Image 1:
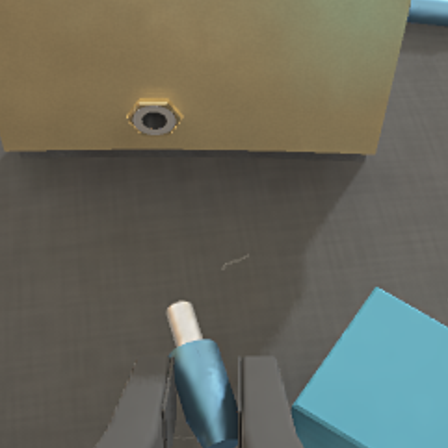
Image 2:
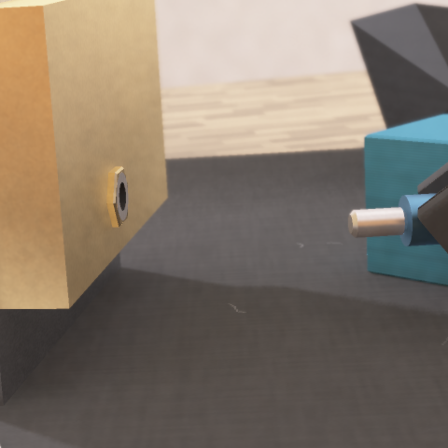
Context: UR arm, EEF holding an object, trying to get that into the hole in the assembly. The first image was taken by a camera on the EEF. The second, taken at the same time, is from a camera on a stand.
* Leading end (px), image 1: [178, 306]
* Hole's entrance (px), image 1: [154, 120]
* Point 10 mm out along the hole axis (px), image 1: [151, 153]
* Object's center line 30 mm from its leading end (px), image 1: [220, 440]
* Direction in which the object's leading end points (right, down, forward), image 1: [-0.29, -0.86, 0.41]
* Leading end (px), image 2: [350, 224]
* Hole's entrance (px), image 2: [122, 196]
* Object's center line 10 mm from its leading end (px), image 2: [399, 221]
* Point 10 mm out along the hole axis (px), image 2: [171, 195]
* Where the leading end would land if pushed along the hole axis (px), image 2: [132, 228]
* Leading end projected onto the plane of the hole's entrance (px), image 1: [186, 144]
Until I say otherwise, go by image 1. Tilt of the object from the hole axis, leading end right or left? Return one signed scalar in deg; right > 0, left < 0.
-17
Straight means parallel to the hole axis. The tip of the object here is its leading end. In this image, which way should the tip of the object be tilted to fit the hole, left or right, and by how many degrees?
Right, 17 degrees
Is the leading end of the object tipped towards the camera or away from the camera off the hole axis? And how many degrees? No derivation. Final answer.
0 degrees
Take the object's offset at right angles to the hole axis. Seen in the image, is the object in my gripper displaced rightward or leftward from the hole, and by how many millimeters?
Rightward, 7.6 mm
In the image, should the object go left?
Yes
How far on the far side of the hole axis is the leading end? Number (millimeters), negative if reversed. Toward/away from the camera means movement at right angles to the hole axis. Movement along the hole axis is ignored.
7.5
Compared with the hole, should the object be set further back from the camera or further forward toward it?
Further forward
